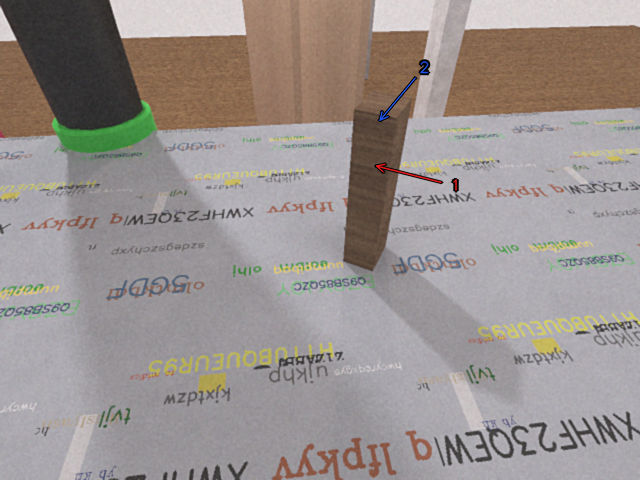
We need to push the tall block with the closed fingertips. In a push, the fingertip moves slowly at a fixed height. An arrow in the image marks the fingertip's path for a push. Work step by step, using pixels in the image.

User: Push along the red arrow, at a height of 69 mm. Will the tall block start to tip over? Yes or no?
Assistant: Center of mass: (372, 191)
Path: (441, 182) to (376, 166)
The push is 69 mm up, and the edge of the base is 10 mm past the center of mass.
Tipping takes table friction over about 0.1, and most tables have more.
Answer: Yes
